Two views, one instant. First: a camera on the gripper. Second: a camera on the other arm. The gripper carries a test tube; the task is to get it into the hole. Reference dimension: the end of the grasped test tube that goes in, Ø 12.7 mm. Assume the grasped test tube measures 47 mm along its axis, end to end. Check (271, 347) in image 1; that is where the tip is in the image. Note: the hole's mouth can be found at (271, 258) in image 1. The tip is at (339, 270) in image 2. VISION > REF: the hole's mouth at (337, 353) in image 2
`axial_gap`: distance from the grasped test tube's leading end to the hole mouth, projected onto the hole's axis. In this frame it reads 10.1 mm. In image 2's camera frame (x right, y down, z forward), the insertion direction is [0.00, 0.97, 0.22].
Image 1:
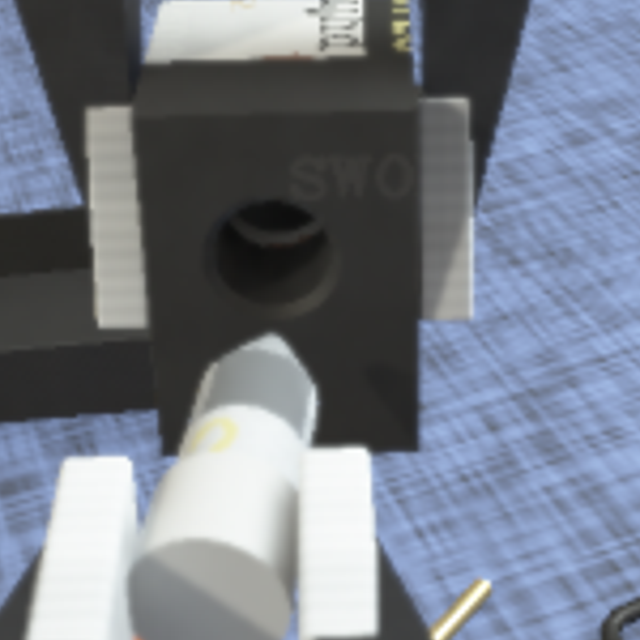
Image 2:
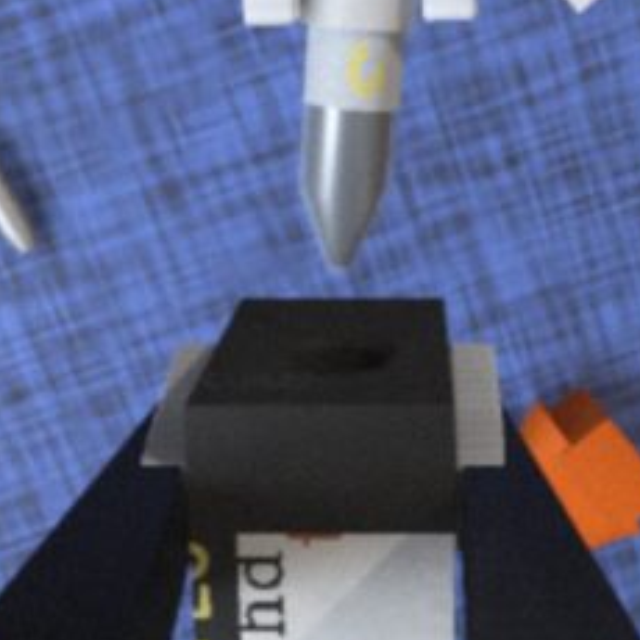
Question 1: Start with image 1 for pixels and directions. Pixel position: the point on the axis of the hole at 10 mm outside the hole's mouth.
(268, 299)

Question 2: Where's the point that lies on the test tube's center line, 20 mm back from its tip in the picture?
(247, 442)

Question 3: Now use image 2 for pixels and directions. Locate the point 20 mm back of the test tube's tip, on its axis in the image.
(349, 127)

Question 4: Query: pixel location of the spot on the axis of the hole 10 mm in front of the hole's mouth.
(336, 282)

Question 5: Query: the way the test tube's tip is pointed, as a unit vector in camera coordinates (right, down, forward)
[-0.09, 0.97, 0.23]

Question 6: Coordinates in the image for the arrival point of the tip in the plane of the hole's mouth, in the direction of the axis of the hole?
(340, 339)

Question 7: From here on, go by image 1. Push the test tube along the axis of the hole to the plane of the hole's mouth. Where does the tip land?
(274, 304)

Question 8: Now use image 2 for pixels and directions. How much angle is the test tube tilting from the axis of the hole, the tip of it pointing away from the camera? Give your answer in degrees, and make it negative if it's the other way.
1

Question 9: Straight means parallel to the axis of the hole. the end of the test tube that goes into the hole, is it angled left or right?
left

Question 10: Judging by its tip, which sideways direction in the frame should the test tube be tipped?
Right

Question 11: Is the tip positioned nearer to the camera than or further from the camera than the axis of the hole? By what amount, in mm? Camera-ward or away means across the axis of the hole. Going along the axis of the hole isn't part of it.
6 mm further
